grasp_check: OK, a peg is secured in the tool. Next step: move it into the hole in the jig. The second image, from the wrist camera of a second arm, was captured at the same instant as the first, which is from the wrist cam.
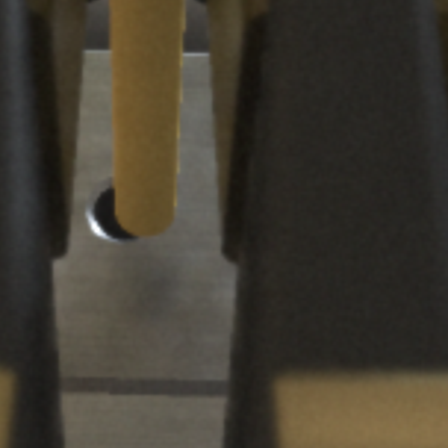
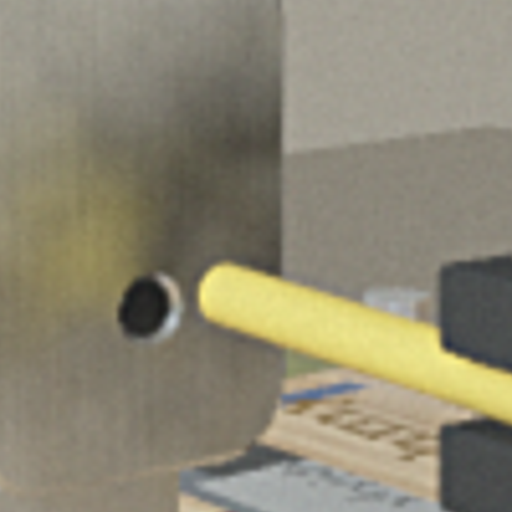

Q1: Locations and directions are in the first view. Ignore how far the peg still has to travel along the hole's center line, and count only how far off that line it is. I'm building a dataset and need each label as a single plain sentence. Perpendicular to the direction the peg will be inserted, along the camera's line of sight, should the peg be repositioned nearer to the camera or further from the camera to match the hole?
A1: It should be repositioned further from the camera.
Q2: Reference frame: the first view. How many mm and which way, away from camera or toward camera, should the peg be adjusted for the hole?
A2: 4.9 mm away from the camera.
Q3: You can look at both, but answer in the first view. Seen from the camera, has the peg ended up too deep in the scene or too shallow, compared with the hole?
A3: Too shallow
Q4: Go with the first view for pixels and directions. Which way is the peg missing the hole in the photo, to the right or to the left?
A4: It's missing it to the right.
